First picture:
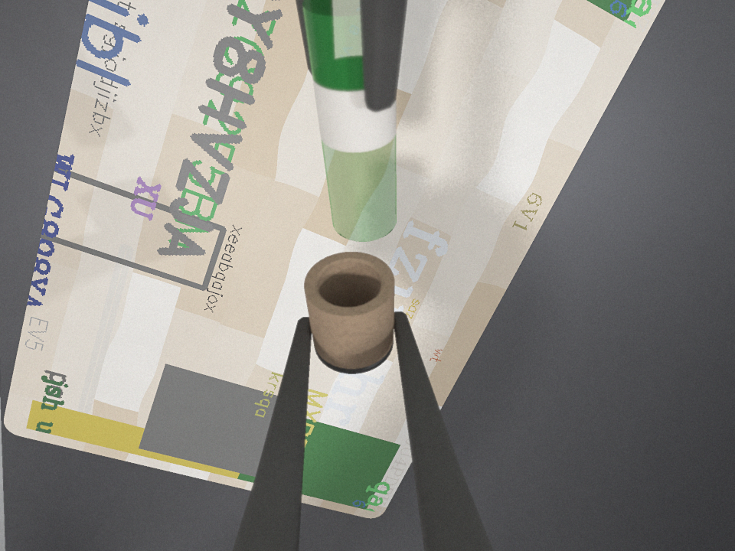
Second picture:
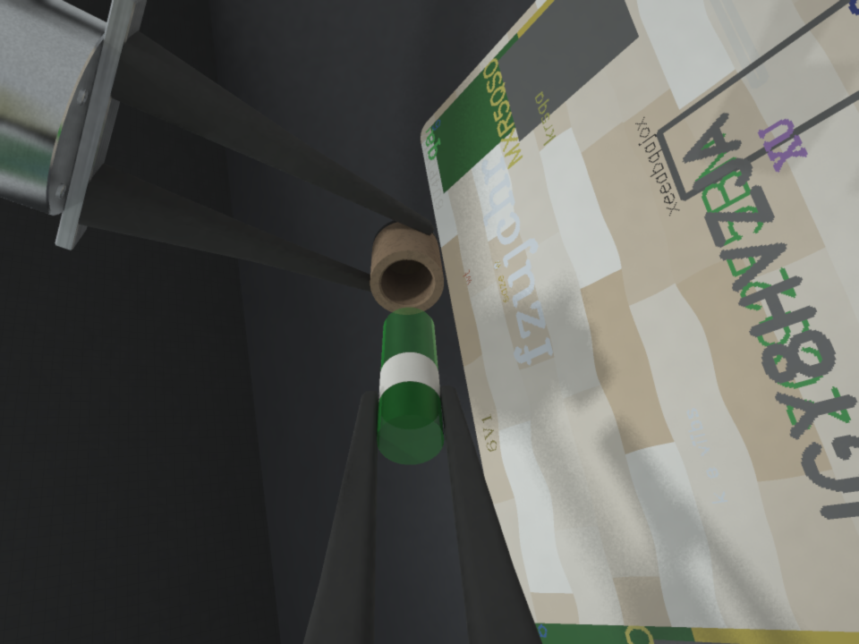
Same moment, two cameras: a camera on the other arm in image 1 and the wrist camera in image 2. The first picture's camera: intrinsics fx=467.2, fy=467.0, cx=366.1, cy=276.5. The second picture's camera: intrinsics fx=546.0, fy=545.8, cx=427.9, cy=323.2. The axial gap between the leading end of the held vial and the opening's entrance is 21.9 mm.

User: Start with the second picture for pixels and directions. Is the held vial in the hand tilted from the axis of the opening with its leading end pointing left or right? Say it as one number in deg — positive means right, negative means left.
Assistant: 1

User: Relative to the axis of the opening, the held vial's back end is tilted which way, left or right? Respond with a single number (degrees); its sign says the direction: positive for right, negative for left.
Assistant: -1

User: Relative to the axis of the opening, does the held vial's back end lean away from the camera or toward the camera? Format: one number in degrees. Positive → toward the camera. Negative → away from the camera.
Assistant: 2

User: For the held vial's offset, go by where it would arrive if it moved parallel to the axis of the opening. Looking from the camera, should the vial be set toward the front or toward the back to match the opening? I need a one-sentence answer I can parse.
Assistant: It should be set toward the front.

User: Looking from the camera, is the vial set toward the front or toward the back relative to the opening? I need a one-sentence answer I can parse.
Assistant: It is set toward the back.
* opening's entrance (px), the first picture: (349,281)
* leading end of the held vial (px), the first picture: (364,222)
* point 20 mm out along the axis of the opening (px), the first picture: (345,235)
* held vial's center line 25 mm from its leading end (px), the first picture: (359,151)
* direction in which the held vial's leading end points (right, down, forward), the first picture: [0.05, 0.68, 0.73]
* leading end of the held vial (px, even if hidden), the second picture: (408,327)
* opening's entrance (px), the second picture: (407,283)
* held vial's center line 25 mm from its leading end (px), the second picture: (409,366)
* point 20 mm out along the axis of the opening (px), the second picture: (408,310)
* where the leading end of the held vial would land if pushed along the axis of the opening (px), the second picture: (407,298)
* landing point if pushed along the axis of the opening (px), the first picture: (366,273)

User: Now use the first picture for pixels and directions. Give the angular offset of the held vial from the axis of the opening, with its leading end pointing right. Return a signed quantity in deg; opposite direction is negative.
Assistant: 2

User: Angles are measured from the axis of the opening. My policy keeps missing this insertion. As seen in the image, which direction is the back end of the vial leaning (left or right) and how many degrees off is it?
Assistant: Left, 2 degrees
